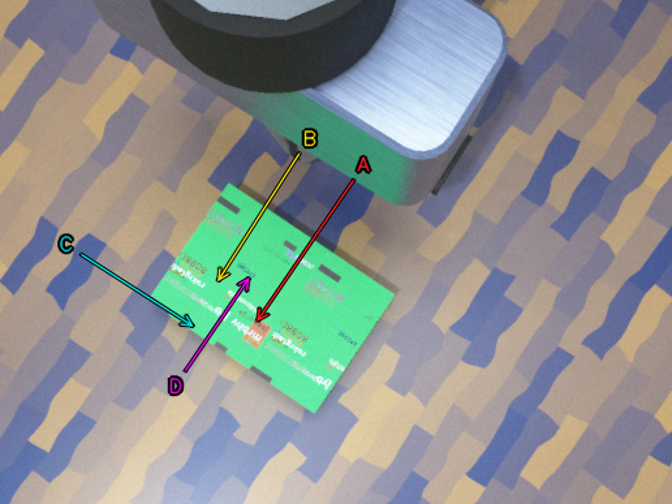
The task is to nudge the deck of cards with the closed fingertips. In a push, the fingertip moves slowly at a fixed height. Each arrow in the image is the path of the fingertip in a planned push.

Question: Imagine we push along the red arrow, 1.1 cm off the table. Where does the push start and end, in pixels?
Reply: From [353, 180] to [257, 320]

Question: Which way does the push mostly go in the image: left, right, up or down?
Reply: down

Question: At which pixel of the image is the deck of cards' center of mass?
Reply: [272, 300]

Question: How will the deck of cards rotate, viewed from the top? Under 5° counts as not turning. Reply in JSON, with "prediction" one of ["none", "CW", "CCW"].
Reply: {"prediction": "none"}
